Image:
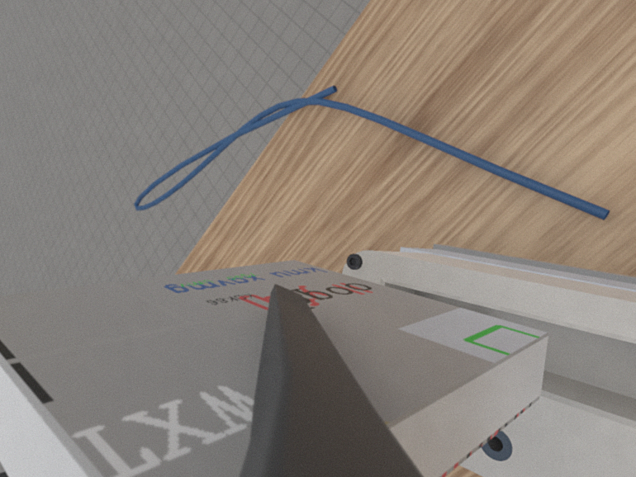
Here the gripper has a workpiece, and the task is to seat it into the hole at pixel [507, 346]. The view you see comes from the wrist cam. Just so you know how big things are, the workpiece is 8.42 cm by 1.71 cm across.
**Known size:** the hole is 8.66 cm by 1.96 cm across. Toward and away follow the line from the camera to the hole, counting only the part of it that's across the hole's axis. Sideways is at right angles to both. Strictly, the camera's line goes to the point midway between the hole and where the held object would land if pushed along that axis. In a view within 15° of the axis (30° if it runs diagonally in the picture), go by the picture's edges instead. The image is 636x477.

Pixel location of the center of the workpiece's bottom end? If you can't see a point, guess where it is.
(393, 315)
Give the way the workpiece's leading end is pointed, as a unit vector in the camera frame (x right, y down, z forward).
[0.74, 0.02, 0.67]
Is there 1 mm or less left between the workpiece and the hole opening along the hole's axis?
No
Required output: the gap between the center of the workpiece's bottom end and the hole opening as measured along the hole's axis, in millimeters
20 mm
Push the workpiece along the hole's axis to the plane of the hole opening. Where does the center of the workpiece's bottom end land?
(422, 311)
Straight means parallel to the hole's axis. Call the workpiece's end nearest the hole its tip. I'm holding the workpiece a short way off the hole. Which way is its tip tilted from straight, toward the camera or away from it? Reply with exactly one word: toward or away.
toward
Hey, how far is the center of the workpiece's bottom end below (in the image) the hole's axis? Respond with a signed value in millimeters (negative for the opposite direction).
-16
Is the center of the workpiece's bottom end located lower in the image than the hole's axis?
No
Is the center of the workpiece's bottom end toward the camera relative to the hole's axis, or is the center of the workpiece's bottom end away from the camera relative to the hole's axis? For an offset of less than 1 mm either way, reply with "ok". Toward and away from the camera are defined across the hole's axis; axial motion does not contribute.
Away
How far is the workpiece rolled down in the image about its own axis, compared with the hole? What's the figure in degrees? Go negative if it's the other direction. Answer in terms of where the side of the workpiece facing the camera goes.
1
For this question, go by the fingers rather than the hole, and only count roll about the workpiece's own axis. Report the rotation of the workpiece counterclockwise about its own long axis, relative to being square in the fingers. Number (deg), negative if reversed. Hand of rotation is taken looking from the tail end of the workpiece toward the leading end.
19
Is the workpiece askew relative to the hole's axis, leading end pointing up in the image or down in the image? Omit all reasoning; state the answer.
Up
